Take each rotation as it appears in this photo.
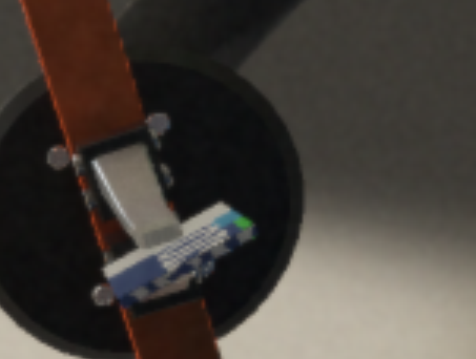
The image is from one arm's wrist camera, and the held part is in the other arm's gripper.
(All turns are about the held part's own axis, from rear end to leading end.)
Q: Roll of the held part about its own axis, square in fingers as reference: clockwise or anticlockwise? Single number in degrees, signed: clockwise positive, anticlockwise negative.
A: -13
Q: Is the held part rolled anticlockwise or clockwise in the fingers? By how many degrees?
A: Anticlockwise, 13 degrees
